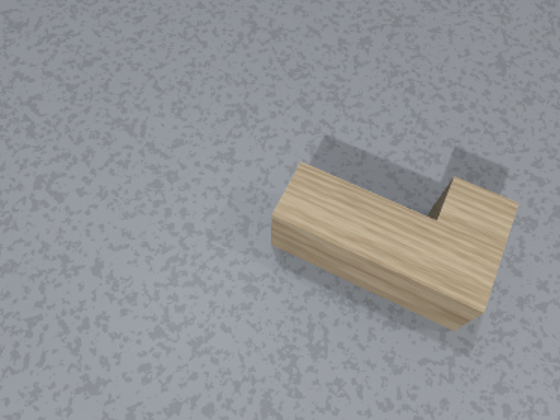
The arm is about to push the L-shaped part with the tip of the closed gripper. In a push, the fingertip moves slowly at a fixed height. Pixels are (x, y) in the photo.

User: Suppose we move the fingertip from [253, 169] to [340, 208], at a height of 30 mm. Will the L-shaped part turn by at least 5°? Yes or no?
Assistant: No
